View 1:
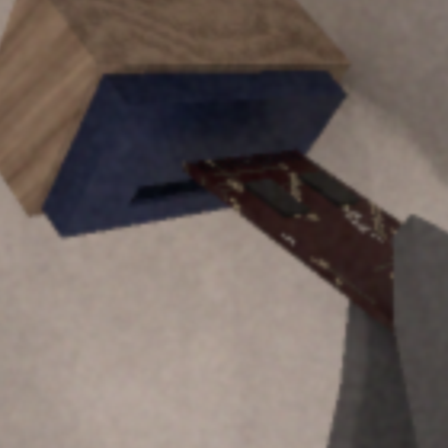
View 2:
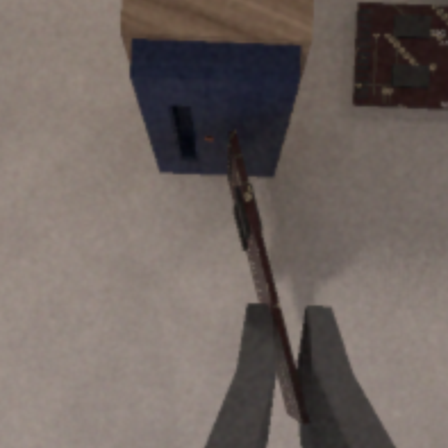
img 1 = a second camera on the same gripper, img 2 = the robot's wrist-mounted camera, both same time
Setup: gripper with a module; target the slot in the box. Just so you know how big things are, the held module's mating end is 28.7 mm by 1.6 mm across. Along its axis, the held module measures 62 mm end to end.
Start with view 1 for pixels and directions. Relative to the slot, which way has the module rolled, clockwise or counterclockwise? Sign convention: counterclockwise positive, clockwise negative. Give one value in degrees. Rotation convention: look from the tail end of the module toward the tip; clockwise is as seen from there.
0
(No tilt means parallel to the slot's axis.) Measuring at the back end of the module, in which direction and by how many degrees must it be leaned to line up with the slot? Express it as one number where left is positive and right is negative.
+12°
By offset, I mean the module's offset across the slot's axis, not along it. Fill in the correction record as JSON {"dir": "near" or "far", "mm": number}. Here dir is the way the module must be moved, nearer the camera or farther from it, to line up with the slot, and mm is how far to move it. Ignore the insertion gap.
{"dir": "far", "mm": 5.0}
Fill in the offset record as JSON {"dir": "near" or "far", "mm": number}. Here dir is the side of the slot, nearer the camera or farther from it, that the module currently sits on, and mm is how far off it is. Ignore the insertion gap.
{"dir": "near", "mm": 5.0}
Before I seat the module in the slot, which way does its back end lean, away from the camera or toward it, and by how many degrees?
Toward the camera, by 11 degrees.
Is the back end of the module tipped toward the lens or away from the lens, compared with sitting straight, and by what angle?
Toward the lens, 11°
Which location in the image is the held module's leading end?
[242, 158]
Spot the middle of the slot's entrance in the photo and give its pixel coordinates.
[201, 186]
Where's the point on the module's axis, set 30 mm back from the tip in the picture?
[360, 244]
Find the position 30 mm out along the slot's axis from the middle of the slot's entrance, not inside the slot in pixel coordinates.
[292, 307]
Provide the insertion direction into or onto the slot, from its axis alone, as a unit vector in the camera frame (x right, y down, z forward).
[-0.59, -0.75, 0.29]
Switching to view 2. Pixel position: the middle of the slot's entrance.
[185, 136]
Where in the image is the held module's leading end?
[230, 155]
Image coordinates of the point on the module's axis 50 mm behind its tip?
[284, 368]
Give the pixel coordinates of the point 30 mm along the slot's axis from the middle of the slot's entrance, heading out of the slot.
[179, 269]
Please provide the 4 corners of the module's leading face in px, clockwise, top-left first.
[228, 131], [235, 129], [233, 174], [226, 176]
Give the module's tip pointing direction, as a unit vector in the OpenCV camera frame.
[-0.24, -0.97, 0.04]
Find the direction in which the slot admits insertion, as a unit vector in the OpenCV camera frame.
[0.04, -1.00, 0.04]
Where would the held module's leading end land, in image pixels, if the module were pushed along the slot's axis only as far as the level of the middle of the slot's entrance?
[231, 141]
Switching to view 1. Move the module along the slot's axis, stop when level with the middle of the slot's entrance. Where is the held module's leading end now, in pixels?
[233, 146]
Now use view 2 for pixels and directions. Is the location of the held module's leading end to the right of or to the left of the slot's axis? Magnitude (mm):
right, 10.4 mm
